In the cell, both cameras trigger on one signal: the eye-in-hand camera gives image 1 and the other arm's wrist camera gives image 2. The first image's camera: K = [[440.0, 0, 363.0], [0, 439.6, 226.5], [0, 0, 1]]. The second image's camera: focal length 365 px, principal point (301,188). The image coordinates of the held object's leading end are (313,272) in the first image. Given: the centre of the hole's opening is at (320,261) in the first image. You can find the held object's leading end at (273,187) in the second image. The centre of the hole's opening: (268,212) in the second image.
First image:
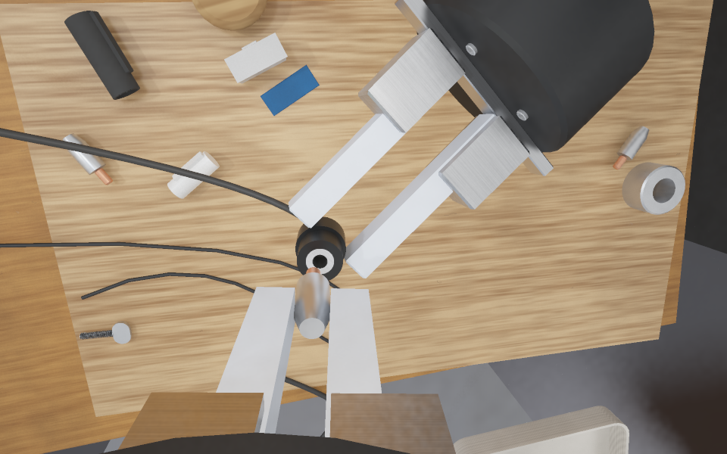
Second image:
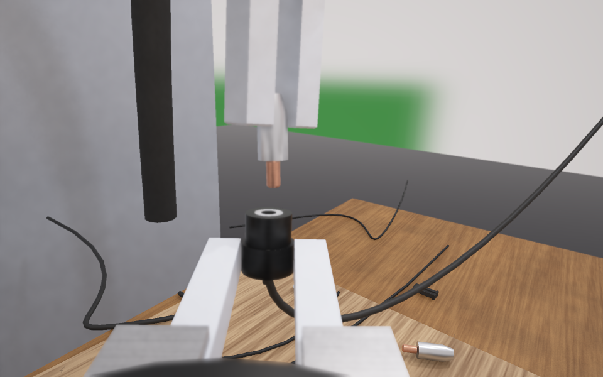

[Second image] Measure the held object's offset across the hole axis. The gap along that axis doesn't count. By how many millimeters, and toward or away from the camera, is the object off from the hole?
1.4 mm away from the camera.
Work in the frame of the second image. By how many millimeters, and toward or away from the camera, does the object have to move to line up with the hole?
1.4 mm toward the camera.
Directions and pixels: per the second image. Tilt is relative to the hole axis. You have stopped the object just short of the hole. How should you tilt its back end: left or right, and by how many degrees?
Right, 2°
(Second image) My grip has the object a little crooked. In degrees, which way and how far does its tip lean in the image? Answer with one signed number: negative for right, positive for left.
-2°
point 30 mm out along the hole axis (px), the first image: (317,299)
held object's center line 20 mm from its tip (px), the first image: (312,300)
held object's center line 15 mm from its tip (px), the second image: (272,149)
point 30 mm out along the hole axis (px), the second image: (269,136)
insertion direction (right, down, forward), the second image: [-0.03, 0.98, 0.18]
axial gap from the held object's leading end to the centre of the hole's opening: 10.1 mm
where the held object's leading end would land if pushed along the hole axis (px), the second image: (273,211)
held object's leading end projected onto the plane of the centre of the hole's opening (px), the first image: (314,261)
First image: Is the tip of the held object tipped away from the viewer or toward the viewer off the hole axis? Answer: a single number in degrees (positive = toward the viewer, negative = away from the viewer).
+1
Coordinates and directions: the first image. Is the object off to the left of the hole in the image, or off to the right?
It's off to the left.
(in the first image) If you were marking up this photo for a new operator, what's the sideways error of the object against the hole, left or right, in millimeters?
Left, 2.2 mm
